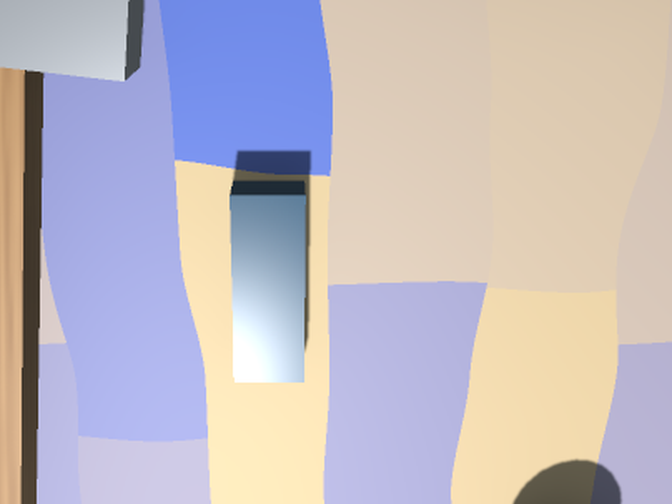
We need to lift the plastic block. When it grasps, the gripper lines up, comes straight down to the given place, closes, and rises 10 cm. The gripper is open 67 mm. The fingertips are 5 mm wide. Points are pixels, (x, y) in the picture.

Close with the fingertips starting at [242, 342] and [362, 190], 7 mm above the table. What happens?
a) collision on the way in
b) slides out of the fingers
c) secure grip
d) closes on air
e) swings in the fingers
a
